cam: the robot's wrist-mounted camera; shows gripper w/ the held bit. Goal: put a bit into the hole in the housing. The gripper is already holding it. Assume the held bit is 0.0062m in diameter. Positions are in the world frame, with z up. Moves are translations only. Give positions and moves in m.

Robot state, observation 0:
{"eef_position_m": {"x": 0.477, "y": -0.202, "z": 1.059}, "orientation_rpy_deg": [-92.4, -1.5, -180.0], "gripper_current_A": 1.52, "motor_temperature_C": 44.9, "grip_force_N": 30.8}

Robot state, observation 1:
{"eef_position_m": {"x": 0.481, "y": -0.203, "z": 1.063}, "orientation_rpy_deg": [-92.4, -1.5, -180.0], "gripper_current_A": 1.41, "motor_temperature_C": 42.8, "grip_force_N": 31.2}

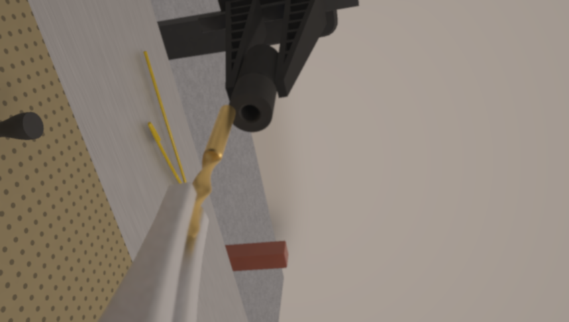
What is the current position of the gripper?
{"x": 0.481, "y": -0.203, "z": 1.063}
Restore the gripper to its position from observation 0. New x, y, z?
{"x": 0.477, "y": -0.202, "z": 1.059}
